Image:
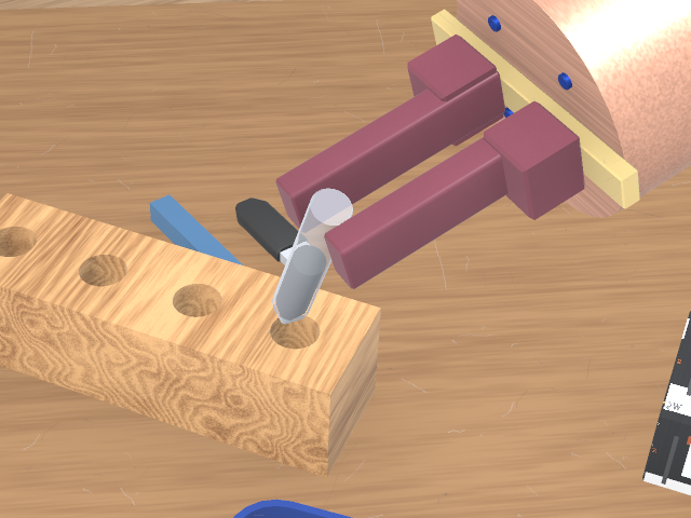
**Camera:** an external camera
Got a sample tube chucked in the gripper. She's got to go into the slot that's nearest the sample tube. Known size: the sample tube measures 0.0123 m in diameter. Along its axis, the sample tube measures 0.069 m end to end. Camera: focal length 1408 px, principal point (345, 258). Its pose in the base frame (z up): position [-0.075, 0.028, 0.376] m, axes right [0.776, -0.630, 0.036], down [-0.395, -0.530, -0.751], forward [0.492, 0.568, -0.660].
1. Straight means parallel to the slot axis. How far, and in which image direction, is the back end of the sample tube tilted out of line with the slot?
11° to the right
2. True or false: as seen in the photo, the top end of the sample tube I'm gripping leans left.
False
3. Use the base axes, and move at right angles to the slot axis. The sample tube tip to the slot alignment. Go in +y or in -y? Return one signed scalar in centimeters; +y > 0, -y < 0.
-0.30
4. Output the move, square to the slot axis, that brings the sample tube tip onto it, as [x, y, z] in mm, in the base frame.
[1.9, -3.0, 0.0]
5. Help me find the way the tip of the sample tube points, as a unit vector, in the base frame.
[0.04, 0.36, -0.93]
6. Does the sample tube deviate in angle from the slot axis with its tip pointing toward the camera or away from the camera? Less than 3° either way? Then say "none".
away
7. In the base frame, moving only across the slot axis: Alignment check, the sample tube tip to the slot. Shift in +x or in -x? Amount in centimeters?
+x, 0.19 cm
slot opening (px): (295, 331)
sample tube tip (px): (284, 319)
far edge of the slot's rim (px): (295, 313)
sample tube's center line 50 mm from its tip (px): (317, 240)
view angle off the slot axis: 46°
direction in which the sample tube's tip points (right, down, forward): [-0.23, 0.50, 0.84]
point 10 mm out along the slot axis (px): (295, 308)
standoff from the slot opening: 0.39 cm
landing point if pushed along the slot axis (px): (284, 328)
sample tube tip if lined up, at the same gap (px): (295, 322)
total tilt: 21°
